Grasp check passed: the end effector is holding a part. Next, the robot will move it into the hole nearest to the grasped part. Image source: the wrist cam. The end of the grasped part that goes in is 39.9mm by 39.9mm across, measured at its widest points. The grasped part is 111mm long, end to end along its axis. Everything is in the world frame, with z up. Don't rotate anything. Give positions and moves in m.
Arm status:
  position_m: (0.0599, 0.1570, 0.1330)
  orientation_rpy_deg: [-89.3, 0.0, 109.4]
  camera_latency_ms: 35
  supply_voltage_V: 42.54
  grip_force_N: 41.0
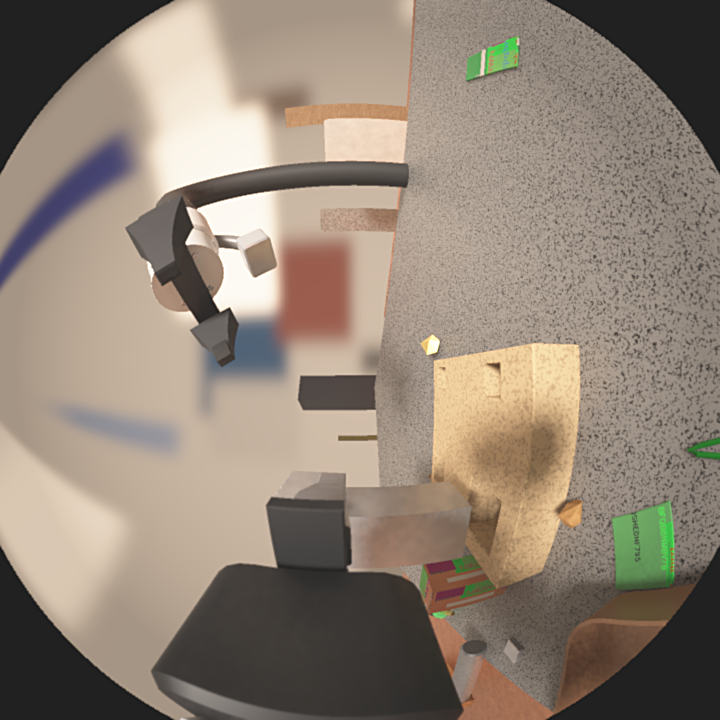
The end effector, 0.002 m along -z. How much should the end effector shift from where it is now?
(0.0000, 0.0000, -0.0020)
